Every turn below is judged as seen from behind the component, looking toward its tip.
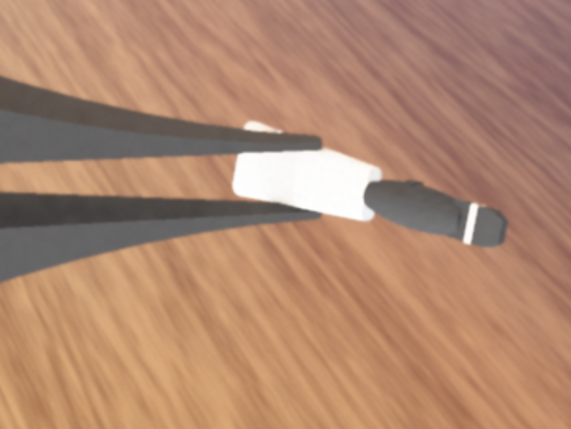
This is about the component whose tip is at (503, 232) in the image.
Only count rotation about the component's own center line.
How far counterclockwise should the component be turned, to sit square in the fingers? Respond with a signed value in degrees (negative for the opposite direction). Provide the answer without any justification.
-18
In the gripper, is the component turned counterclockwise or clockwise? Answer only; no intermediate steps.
Counterclockwise
